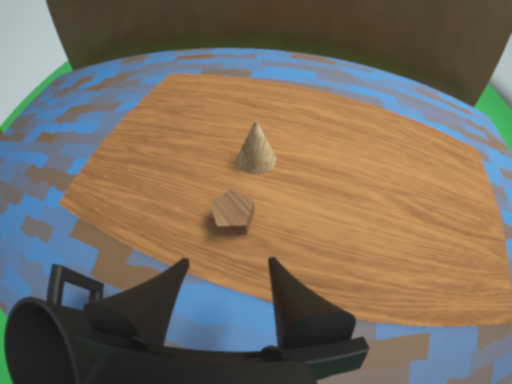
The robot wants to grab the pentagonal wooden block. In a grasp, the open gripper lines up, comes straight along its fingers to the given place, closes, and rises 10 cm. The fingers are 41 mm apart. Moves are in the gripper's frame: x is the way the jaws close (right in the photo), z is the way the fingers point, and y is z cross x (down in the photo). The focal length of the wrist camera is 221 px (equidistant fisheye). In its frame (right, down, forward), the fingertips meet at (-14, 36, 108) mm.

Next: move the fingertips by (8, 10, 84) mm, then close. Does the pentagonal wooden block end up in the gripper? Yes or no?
No

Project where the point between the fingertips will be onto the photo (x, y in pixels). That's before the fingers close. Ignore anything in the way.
(247, 224)

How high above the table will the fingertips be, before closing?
9 mm

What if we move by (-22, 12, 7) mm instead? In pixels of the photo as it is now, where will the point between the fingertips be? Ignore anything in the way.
(192, 274)

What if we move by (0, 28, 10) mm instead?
(233, 293)

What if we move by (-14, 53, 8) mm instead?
(215, 323)

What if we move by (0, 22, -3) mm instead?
(231, 299)

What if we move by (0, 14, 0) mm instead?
(230, 285)

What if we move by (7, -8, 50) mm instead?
(244, 217)

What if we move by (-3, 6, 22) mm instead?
(228, 254)
